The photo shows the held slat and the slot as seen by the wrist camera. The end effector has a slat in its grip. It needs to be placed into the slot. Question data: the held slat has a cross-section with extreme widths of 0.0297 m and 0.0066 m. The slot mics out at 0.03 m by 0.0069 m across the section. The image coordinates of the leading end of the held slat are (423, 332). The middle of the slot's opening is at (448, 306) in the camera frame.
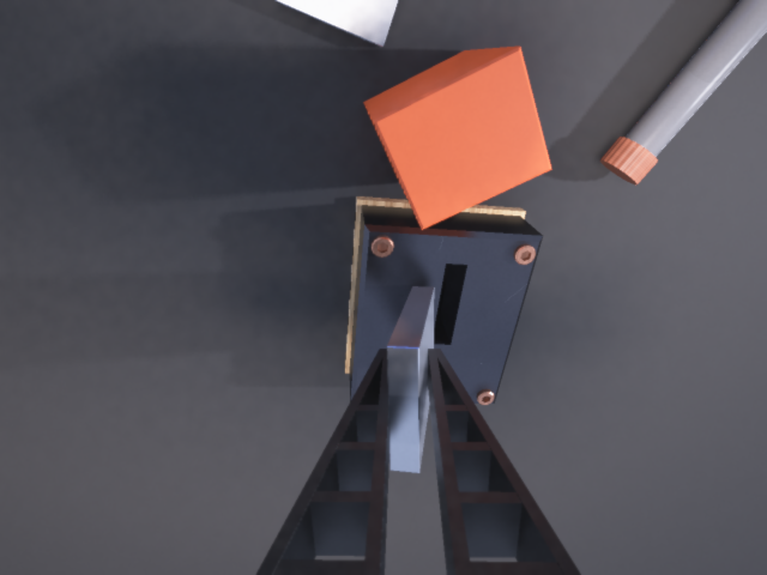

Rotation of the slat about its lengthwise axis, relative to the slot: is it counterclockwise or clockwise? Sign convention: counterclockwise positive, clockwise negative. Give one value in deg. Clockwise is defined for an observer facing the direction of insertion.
8
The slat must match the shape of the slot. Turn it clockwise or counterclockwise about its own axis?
Clockwise
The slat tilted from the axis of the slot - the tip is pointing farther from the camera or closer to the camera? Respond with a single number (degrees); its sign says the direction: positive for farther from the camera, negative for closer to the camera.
17
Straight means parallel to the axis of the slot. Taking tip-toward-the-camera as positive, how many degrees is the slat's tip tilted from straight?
-17 degrees
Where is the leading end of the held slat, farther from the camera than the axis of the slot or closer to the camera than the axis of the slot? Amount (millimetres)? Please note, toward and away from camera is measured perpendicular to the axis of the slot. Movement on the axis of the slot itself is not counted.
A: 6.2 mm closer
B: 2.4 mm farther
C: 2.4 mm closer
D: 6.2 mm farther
B
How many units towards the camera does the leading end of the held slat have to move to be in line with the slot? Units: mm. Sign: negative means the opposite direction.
2.4
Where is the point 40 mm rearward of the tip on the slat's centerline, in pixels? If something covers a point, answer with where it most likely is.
(407, 398)
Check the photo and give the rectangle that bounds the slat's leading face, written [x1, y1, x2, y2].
[412, 286, 434, 375]
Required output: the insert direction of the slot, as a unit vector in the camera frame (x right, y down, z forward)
[-0.10, -0.47, 0.88]
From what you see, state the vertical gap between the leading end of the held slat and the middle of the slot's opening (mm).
5.2 mm
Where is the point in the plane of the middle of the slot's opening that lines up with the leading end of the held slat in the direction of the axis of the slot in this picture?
(420, 322)
